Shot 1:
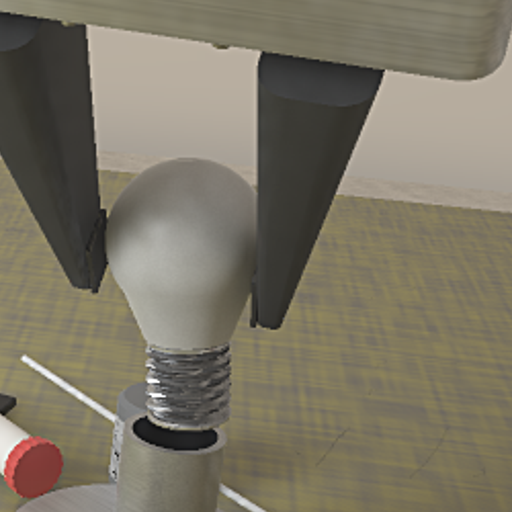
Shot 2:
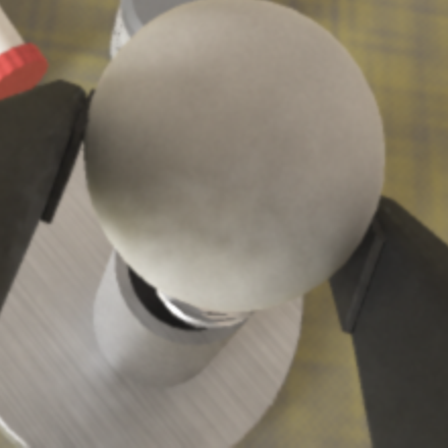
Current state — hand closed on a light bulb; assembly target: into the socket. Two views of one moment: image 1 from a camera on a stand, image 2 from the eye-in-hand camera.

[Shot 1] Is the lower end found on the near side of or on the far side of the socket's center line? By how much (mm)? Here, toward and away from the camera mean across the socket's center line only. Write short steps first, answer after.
Shot 1: lower end at [188, 416], socket at [174, 431]
Shot 2: lower end at [212, 262], socket at [190, 261]
Let g be the gap along the axis, d the offset away from shot 1's camera, and s the offset to the right in shot 1
s ≈ 3.5 mm
In shot 1 it looks 5.1 mm out along the axis: 0.91 g + 0.41 d = 5.1
In shot 2 it looks 2.2 mm out along the axis: 0.31 g + 0.86 d + 0.41 s = 2.2
Solving: g = 6.2 mm, d = -1.3 mm
So: near side, 1.3 mm
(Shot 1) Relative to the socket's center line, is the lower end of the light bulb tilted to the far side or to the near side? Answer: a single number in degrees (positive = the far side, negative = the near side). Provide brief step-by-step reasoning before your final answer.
Lower end at [188, 416]
50 mm back along its center line: [187, 258]
If it were straight, that would be at [209, 260]
The difference has a component of 1.6 px to the far side
At about 1.02 px/mm, that's 1.6 / 1.02 = 1.6 mm
Its upper end leans asin(1.6 / 50) = 2° that way, so its lower end points to the near side
So: -2
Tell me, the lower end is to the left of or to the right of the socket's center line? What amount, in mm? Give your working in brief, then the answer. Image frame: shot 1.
Lower end at [188, 416], socket at [174, 431]
Gap along the axis ≈ 6.2 mm
Pushed straight in, it lands at [186, 435]
Its miss has a component of 11.7 px right
Scale that way ≈ 3.3 px/mm
Offset = 11.7 / 3.3 = 3.5 mm
So: right, 3.5 mm
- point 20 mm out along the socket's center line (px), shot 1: [182, 372]
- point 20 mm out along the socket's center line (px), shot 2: [208, 232]
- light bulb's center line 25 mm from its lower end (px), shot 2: [220, 217]
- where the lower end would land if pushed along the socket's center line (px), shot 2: [206, 271]
